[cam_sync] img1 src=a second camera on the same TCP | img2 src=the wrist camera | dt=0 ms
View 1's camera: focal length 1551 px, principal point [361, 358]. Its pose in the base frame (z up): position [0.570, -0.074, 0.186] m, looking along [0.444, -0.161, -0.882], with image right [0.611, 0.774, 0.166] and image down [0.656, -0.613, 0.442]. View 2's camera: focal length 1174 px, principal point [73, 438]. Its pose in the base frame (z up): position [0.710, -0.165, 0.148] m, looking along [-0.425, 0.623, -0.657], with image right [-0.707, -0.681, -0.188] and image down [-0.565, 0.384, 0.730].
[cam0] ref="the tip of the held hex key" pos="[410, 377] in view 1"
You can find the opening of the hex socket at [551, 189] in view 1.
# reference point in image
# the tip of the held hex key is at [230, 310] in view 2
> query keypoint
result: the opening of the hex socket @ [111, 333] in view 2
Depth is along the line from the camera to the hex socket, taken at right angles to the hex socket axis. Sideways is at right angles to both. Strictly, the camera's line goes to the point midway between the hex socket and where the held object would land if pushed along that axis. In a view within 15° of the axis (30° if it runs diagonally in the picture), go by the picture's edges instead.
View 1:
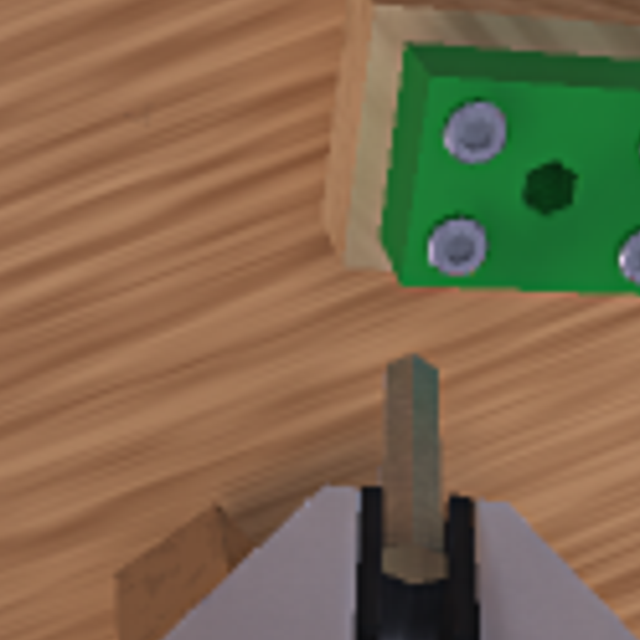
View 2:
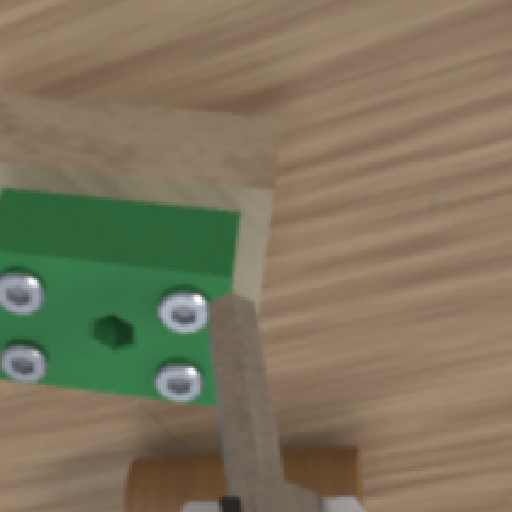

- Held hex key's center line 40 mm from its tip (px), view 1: [409, 587]
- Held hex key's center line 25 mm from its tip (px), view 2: [254, 473]
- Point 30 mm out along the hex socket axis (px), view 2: [70, 501]
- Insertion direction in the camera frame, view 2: [0.19, -0.73, 0.66]
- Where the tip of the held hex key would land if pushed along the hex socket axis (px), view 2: [240, 244]
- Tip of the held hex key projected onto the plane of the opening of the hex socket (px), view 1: [389, 328]
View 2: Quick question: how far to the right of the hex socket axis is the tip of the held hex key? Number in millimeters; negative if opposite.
14
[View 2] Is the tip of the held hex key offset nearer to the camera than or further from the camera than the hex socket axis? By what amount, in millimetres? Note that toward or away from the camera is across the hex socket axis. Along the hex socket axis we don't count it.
Nearer, 19 mm
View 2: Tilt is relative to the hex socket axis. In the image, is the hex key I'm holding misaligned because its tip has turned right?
No
